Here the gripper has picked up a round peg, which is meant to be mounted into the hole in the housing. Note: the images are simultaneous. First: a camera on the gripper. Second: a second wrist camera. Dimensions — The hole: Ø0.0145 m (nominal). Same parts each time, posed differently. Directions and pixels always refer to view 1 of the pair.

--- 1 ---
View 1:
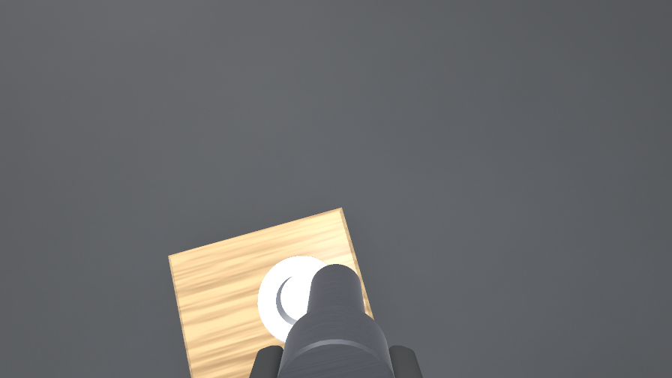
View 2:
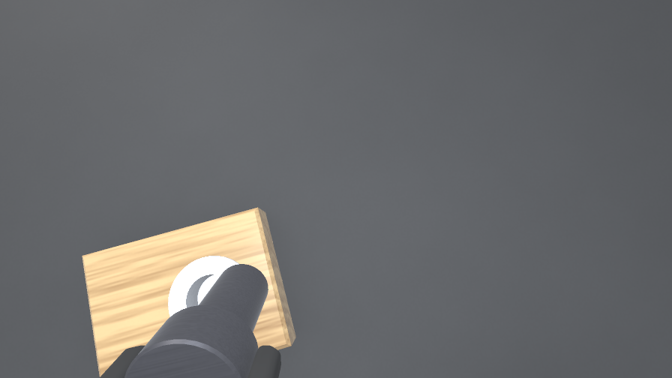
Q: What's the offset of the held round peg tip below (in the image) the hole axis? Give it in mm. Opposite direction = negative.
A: -4
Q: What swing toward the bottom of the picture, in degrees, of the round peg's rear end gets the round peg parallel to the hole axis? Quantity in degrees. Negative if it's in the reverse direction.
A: -21.8
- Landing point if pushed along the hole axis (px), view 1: (336,286)
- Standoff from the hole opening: 4 mm

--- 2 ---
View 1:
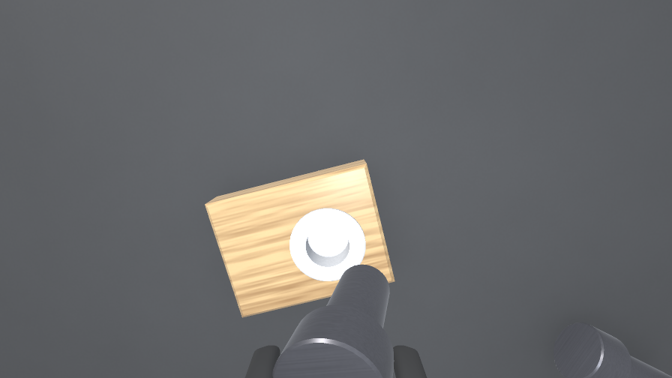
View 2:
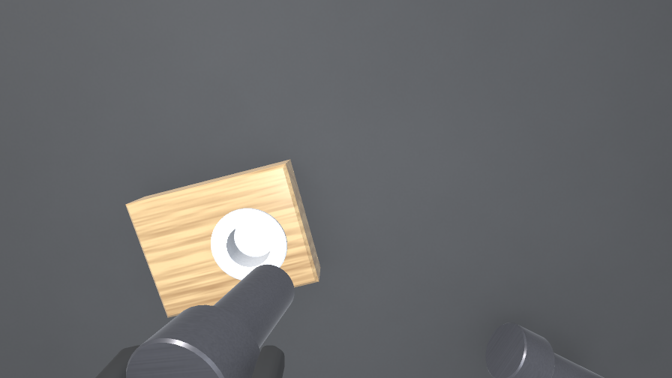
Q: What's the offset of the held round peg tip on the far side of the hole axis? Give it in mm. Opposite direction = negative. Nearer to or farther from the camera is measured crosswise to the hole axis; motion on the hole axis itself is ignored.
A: 6
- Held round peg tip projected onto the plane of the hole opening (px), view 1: (359,260)
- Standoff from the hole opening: 20 mm
